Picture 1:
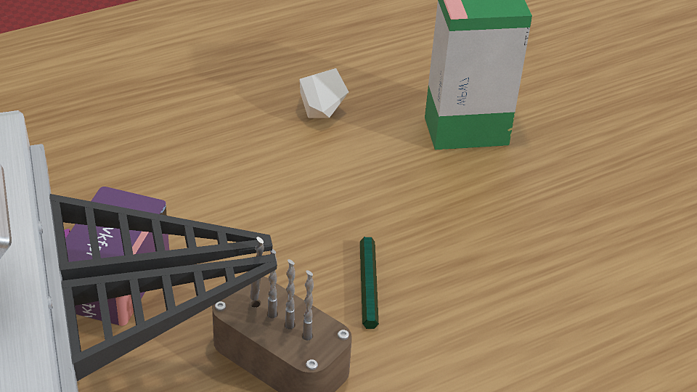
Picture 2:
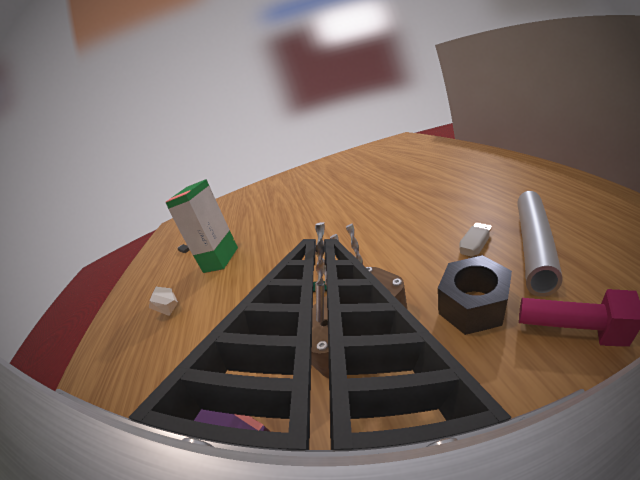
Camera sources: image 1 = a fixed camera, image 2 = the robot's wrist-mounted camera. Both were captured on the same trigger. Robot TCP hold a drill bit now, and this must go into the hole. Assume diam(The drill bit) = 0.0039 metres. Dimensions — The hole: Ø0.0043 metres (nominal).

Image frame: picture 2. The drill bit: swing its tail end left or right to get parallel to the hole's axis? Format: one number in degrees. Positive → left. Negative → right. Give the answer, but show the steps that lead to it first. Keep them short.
Lower end at (320, 320)
50 mm back along its center line: (320, 230)
If it were straight, that would be at (284, 235)
The difference has a component of 34.5 px right
At about 2.49 px/mm, that's 34.5 / 2.49 = 13.9 mm
Its tail end leans asin(13.9 / 50) = 16° that way, so its lower end points left
=> +16
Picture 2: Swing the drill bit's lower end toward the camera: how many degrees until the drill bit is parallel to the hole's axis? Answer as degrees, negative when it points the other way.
+5
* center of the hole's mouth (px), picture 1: (255, 303)
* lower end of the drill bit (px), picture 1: (254, 297)
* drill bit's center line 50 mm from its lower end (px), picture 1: (259, 243)
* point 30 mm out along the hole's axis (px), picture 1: (254, 256)
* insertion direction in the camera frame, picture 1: [-0.05, 0.74, 0.67]
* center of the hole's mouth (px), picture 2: (324, 322)
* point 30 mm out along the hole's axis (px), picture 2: (305, 277)
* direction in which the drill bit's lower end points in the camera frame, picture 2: [0.00, 0.87, 0.48]
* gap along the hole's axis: 2.4 mm
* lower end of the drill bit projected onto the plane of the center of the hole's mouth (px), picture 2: (321, 323)
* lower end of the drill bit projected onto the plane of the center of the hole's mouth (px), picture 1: (254, 300)
